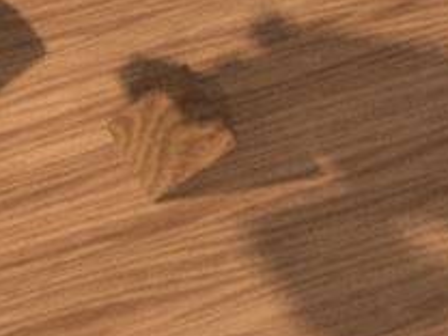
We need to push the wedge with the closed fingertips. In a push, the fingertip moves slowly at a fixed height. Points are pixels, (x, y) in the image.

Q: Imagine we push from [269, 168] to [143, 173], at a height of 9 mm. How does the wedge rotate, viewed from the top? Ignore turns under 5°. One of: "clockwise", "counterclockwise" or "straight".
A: clockwise
